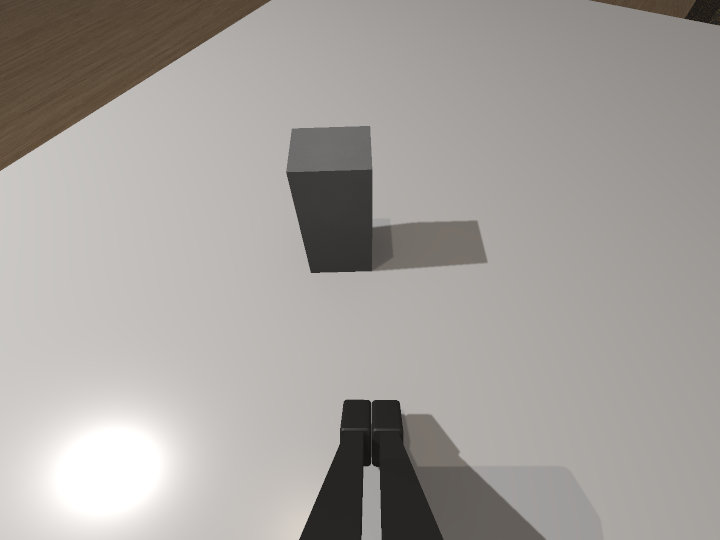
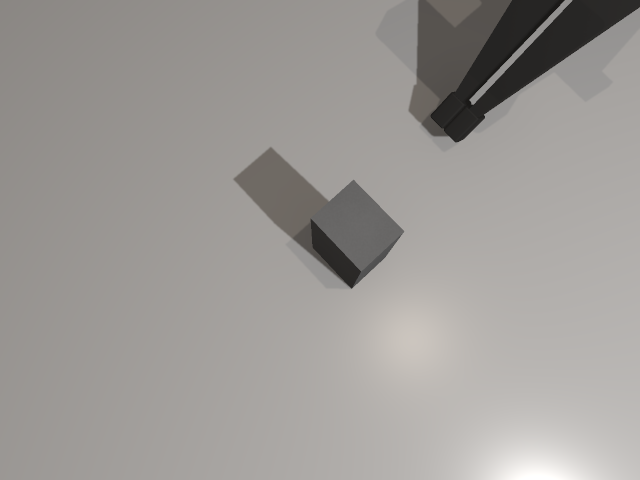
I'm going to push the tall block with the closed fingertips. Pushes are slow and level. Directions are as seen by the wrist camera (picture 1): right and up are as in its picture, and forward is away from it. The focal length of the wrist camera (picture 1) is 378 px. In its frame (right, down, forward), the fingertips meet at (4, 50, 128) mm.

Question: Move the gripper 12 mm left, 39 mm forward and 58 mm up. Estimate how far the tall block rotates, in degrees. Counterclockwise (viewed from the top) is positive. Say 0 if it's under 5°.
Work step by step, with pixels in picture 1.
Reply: The push goes from (371, 416) to (341, 250).
In picture 1, it goes mostly up.
The center of mass is at (336, 208). Projected to the push's height, it's at (340, 237).
The push's line passes through the center of mass.
Pushing up, through the center of mass, slides it with almost no turn.
Answer: 0

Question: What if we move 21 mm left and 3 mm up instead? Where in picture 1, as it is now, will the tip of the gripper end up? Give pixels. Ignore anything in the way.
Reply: (310, 407)
